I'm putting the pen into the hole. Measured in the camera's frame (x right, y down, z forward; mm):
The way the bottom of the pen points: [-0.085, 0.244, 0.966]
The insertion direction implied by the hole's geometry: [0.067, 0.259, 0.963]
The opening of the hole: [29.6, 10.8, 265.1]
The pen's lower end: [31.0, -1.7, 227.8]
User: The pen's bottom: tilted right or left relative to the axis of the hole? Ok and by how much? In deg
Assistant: left, 8.7°
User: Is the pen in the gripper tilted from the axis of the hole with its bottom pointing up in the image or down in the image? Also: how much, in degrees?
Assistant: up, 0.9°
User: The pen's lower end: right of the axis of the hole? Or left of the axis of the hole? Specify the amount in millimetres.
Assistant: right, 4 mm
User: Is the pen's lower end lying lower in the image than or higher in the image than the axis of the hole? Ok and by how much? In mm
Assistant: higher, 2 mm
